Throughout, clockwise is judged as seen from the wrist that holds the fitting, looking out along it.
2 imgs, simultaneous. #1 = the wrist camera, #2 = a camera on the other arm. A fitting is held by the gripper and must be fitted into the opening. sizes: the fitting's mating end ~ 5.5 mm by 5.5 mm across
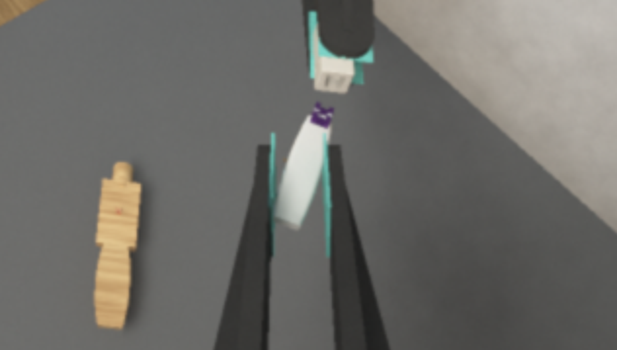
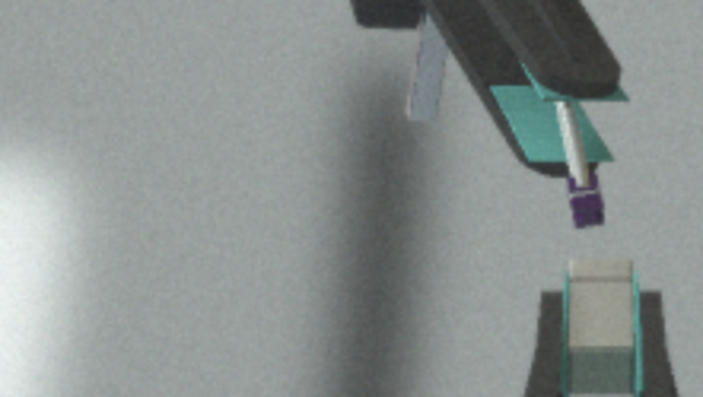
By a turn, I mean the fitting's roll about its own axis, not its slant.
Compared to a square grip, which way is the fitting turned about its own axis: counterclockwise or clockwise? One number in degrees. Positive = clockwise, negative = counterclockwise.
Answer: 17

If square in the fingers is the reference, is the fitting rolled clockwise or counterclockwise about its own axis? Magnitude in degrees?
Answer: clockwise, 17 degrees
